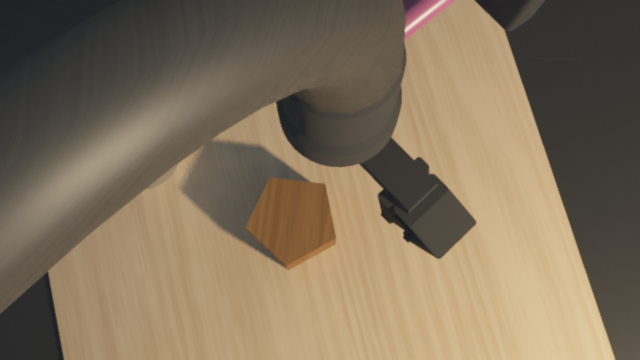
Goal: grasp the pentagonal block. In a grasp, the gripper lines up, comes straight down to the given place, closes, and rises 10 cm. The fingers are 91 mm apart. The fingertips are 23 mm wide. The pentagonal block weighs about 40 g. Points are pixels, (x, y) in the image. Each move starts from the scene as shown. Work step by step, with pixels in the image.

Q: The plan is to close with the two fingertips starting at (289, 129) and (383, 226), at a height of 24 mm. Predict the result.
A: Way in: clear.
The fingers overlap it by 5 mm from their tips.
They meet a corner or a slope.
That's too steep for friction to hold.
Answer: It slips out as the fingers close.

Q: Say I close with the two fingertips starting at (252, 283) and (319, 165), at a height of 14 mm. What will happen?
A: Way in: clear.
The fingers overlap it by 15 mm from their tips.
Width at the pads: 57 mm
Once gripped, the pads press on it about 20° from head-on.
Weight: about 40 g
Center of mass: (293, 221), 3 mm horizontally from the middle of where it's gripped
The pads can hold that.
Answer: It's held firmly, and lifts cleanly.

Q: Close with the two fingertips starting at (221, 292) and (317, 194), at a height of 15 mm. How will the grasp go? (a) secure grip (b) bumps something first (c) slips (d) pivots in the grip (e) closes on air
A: Way in: a finger hits the pentagonal block at (325, 183).
Answer: b

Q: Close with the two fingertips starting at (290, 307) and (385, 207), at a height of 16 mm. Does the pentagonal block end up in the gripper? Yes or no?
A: Way in: clear.
The fingers overlap it by 13 mm from their tips.
They only catch its edge, so the first finger pushes it aside.
Answer: No
